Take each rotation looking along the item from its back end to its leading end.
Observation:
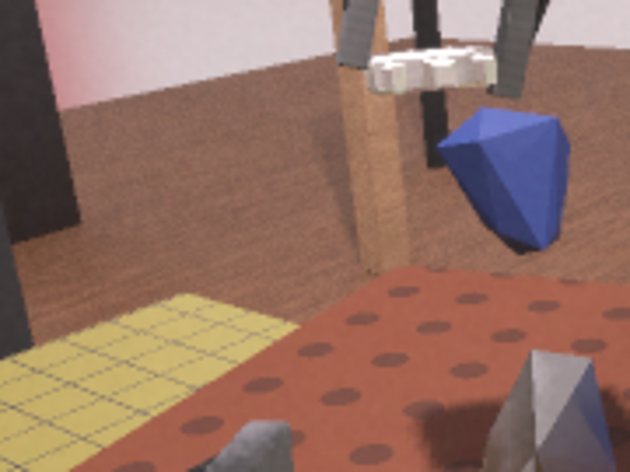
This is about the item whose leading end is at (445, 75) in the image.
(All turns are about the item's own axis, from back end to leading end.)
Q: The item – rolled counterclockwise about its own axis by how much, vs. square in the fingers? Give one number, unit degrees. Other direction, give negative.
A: -16.4
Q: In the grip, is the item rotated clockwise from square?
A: Yes
